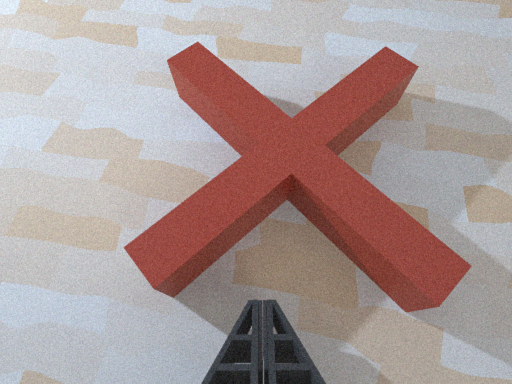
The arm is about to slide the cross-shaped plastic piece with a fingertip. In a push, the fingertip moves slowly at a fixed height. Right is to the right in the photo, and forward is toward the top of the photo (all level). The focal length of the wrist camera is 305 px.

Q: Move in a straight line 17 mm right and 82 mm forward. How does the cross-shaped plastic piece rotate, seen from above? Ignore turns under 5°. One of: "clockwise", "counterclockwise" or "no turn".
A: no turn
